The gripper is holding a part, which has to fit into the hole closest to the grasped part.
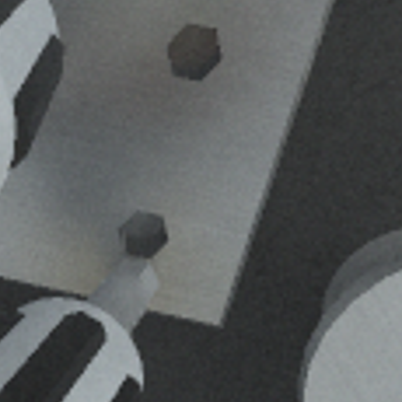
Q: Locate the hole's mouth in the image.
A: x=143, y=234
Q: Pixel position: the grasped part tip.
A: x=135, y=281
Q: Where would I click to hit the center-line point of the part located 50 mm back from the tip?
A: x=65, y=373
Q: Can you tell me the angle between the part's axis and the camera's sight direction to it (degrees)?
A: 21.0°
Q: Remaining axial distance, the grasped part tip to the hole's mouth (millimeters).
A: 2 mm
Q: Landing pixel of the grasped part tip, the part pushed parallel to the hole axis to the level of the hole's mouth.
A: x=135, y=277
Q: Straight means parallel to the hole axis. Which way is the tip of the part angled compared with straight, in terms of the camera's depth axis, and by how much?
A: Away from the camera, 2.3°
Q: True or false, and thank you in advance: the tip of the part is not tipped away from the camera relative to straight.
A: False
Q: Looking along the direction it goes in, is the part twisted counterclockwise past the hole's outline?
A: Yes.
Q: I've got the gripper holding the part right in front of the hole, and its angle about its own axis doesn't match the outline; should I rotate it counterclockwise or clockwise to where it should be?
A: Rotate it 9.1° clockwise.
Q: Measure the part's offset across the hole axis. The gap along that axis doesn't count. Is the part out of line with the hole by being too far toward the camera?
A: No
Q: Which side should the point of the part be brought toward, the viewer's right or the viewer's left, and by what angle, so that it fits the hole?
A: The viewer's left, 11.9°
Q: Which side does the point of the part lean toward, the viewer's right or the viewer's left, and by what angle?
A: The viewer's right, 11.9°
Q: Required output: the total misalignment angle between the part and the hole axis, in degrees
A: 12.1°
